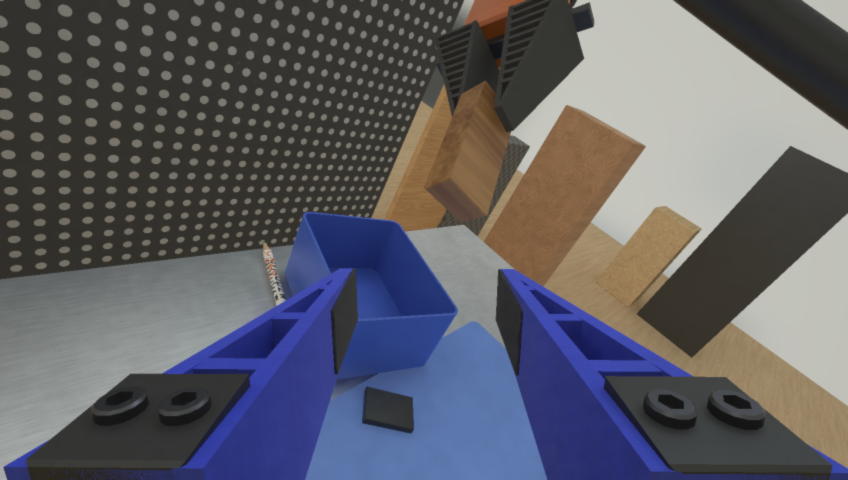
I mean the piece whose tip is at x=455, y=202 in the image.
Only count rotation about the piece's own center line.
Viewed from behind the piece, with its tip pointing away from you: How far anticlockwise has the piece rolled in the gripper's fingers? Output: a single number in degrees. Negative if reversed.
-12.4

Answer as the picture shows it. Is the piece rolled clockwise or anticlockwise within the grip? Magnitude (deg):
Anticlockwise, 12.4 degrees

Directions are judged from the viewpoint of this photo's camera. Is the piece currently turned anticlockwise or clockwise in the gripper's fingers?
Anticlockwise

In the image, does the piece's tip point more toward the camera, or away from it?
Toward
